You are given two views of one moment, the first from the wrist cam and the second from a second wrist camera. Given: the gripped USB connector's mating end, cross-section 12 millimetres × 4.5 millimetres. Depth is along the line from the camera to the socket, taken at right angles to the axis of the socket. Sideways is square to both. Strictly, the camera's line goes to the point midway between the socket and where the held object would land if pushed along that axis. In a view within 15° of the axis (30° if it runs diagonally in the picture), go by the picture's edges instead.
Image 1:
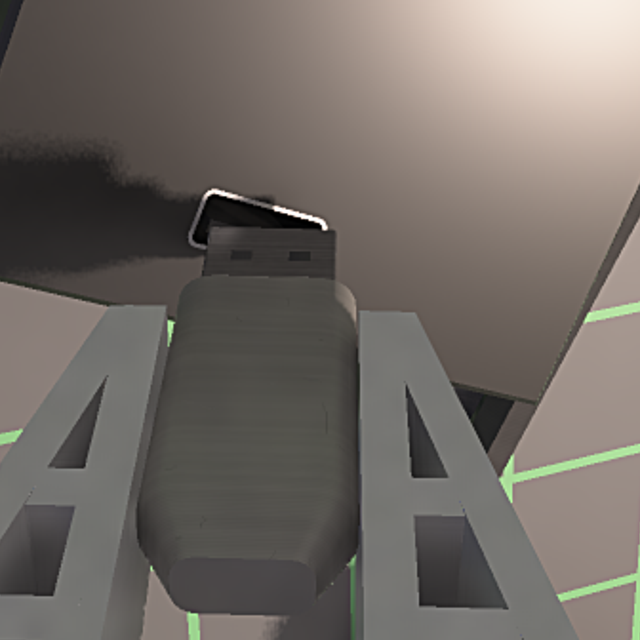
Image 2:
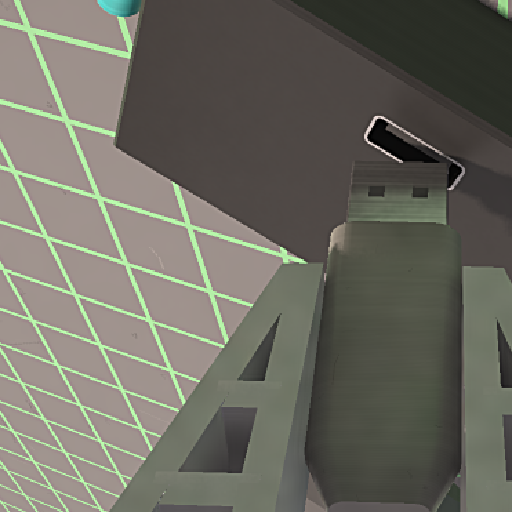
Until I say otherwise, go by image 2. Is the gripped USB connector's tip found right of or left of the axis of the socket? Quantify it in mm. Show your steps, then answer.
Leading end at [400, 173], socket at [414, 153]
Gap along the axis ≈ 4.0 mm
Pushed straight in, it lands at [413, 152]
Its miss has a component of 1.4 px left
Scale that way ≈ 7.75 px/mm
Offset = 1.4 / 7.75 = 0.2 mm
=> left, 0.2 mm
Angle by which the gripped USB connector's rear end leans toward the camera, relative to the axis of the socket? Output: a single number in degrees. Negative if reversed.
12
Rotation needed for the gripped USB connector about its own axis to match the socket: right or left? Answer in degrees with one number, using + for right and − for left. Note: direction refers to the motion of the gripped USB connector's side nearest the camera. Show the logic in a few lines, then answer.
Across its leading end, its midline runs from [353, 172] to [447, 174]
Matched to the socket, that would run from [356, 159] to [443, 188]
So it's rolled about 23° left
=> 23
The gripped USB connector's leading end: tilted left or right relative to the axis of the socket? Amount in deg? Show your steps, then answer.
Leading end at [400, 173]
30 mm back along its center line: [388, 366]
If it were straight, that would be at [290, 359]
The difference has a component of 86.2 px right
At about 9.26 px/mm, that's 86.2 / 9.26 = 9.3 mm
Its rear end leans asin(9.3 / 30) = 18° that way, so its leading end points left
=> left, 18°
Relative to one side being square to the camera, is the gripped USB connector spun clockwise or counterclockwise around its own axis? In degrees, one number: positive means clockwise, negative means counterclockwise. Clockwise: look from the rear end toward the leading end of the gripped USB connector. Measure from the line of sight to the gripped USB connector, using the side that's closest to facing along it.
-3
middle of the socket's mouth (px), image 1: [258, 232]
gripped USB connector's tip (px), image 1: [273, 248]
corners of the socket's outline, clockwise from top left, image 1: [209, 191], [324, 223], [304, 271], [189, 241]
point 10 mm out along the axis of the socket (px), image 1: [292, 273]
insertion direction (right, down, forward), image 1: [-0.34, -0.38, 0.86]
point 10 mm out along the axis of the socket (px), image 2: [382, 207]
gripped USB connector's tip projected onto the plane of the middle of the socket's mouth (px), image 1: [259, 232]
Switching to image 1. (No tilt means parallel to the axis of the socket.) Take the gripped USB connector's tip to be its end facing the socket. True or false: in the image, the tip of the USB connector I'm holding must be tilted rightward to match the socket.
False
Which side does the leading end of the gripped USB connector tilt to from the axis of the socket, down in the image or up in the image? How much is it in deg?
up, 4°
